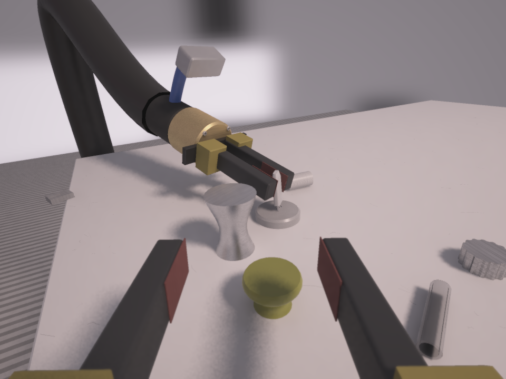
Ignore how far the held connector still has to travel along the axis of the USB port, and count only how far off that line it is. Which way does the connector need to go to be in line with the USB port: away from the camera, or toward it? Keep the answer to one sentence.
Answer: It needs to go away from the camera.
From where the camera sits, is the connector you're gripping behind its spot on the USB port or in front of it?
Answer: In front
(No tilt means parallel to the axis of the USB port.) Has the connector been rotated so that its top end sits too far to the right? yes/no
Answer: no
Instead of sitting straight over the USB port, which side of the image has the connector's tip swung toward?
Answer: Right
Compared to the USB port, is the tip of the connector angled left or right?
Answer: Right.
